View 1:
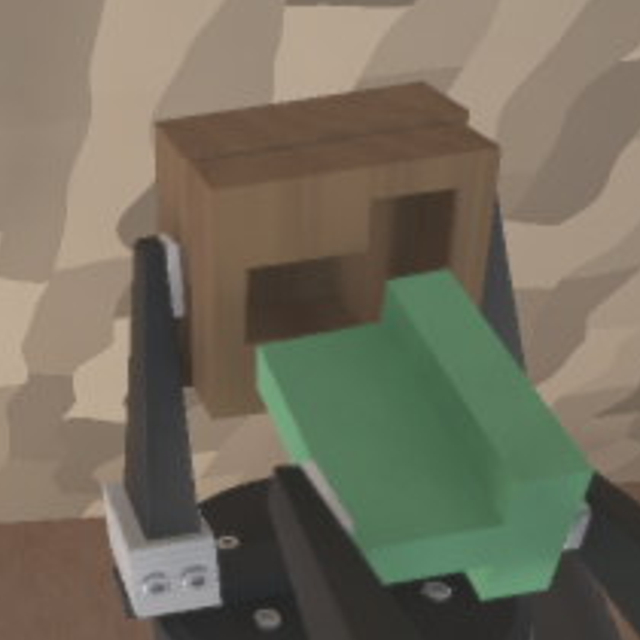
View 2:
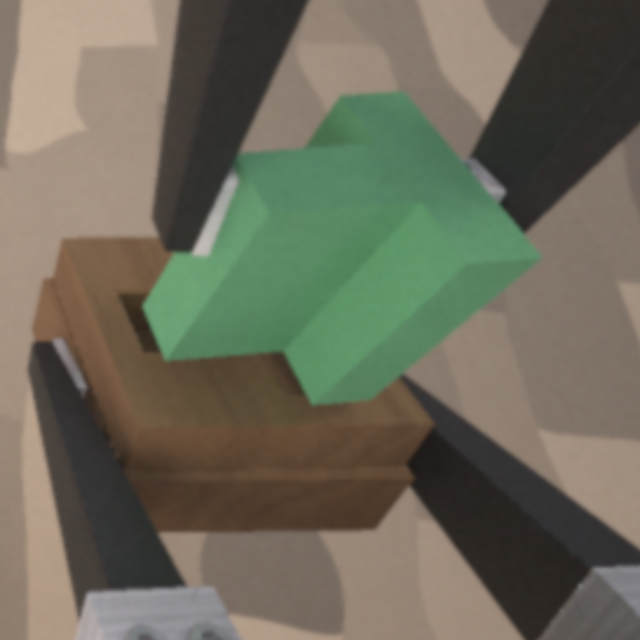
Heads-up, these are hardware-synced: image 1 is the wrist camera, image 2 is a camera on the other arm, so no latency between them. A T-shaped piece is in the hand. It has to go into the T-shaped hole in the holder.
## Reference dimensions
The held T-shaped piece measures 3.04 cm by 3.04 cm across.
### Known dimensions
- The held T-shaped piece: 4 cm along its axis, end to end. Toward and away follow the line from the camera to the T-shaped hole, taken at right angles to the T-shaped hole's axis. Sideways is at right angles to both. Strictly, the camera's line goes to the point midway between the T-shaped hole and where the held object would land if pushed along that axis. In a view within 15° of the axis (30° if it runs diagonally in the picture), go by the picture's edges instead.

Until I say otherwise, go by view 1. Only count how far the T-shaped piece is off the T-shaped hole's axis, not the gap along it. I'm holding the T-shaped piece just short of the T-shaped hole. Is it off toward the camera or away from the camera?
It's off away from the camera.
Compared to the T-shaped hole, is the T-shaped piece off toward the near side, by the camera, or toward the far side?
Toward the far side, 5 mm.
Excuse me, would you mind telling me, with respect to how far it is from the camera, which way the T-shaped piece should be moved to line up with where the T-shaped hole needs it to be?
Nearer the camera
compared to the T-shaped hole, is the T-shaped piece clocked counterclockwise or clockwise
counterclockwise
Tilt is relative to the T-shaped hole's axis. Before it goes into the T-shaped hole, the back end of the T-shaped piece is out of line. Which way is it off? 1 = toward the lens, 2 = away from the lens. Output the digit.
2
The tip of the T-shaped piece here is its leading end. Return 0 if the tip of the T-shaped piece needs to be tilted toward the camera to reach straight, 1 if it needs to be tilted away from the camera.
1
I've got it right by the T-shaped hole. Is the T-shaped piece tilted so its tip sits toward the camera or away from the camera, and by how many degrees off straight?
Tip toward the camera, 11.2°
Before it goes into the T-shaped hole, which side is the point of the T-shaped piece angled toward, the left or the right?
It's angled toward the right.
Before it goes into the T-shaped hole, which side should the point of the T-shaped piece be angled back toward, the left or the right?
It should be angled back toward the left.
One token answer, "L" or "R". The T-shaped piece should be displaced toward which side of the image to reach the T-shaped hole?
R
